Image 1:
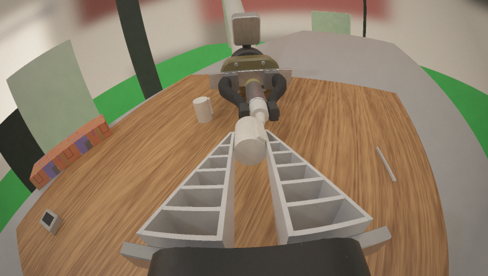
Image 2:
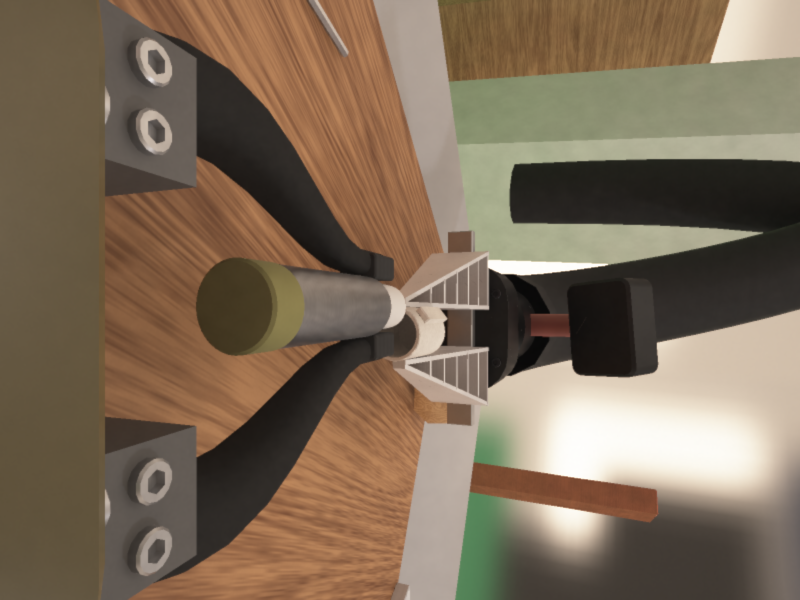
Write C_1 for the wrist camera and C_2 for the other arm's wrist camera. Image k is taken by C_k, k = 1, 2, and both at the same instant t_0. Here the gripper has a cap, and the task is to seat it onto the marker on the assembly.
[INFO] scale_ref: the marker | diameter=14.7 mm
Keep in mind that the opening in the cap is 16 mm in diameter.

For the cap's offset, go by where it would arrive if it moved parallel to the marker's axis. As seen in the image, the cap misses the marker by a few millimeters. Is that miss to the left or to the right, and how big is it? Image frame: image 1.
To the left, 9 mm

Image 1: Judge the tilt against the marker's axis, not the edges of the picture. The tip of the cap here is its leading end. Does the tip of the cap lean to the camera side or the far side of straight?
It leans to the far side, by 2°.
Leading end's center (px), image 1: [248, 128]
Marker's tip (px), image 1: [261, 123]
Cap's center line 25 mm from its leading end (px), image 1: [250, 149]
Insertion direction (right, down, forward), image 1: [-0.03, -0.57, 0.82]
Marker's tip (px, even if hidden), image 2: [397, 306]
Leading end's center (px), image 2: [394, 333]
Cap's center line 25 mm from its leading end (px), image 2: [419, 331]
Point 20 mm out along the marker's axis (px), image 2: [416, 306]
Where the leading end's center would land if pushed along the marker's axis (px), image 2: [392, 334]
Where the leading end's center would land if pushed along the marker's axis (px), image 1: [248, 127]

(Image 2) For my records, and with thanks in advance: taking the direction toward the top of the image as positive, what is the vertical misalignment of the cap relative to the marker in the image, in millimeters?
-9 mm

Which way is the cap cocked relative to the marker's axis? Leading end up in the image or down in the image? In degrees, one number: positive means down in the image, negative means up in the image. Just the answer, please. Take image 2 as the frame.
-1
